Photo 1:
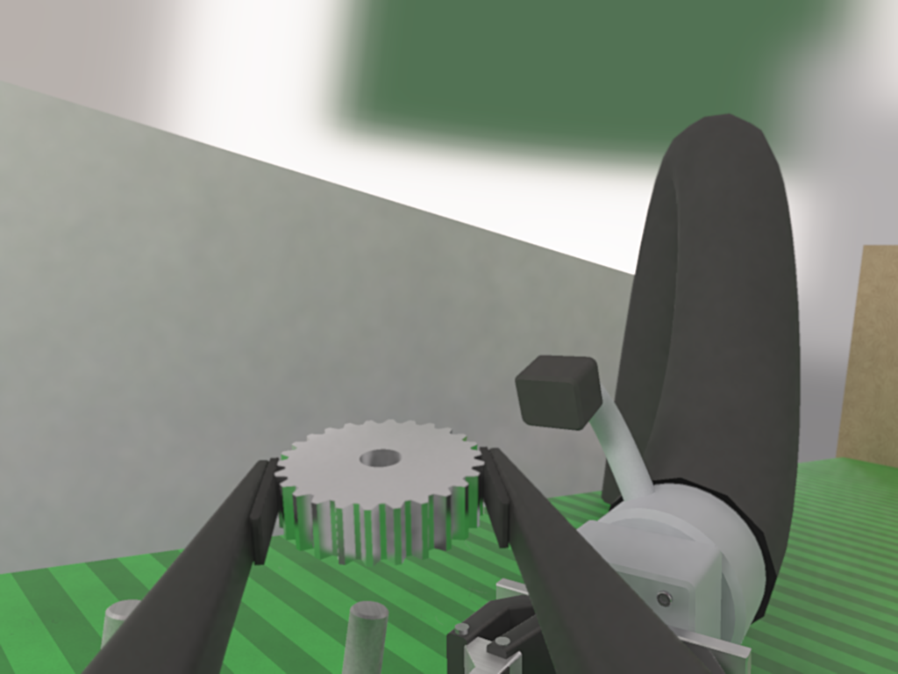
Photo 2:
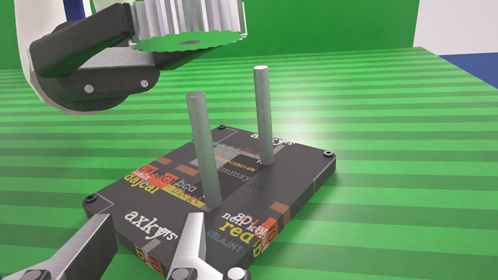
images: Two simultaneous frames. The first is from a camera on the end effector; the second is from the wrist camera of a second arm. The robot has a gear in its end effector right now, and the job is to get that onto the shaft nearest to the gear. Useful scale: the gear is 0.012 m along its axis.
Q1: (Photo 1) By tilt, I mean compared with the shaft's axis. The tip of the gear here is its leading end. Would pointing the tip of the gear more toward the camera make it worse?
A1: No

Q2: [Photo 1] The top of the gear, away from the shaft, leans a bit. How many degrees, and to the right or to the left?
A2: 8.3° to the left

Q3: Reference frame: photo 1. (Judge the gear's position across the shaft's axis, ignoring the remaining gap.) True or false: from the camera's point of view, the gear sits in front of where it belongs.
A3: False

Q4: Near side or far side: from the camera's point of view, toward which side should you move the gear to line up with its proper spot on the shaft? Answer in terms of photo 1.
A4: Near side
